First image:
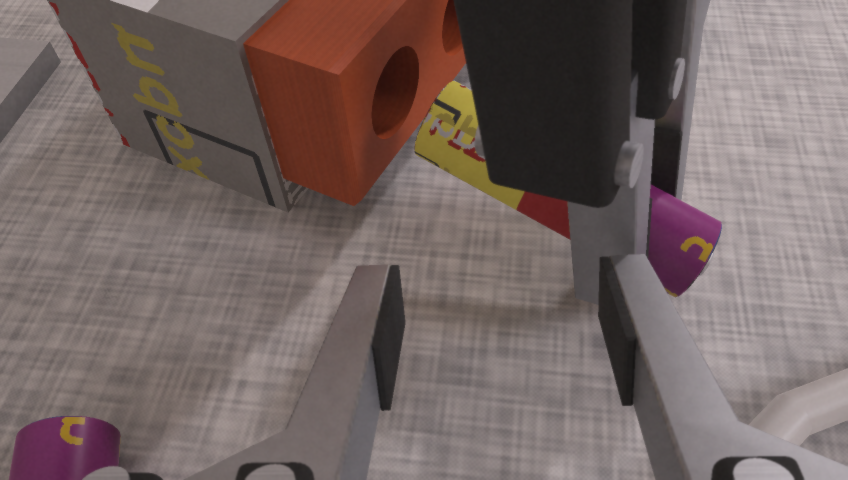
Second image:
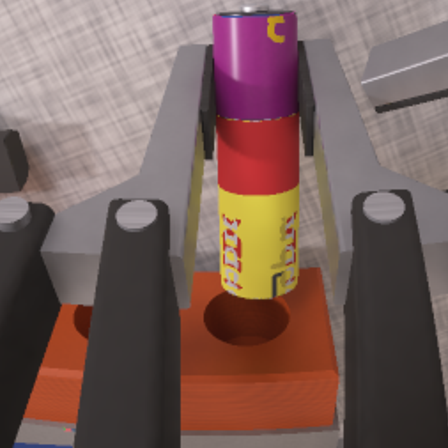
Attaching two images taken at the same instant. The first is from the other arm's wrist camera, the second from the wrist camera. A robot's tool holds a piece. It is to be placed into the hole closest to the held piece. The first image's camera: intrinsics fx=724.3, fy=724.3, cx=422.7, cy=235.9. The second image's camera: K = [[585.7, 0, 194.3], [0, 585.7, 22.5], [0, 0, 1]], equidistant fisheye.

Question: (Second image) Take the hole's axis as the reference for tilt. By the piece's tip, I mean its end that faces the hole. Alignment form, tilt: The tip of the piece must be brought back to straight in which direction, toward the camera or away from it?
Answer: The tip must be brought back 13° away from the camera.
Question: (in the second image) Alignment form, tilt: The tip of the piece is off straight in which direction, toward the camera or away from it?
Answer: The tip is off straight by 13° toward the camera.
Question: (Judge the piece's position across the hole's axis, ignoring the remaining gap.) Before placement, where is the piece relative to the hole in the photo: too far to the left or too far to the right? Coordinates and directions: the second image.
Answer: It's too far to the right.
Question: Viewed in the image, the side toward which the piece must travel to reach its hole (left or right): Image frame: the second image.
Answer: Left
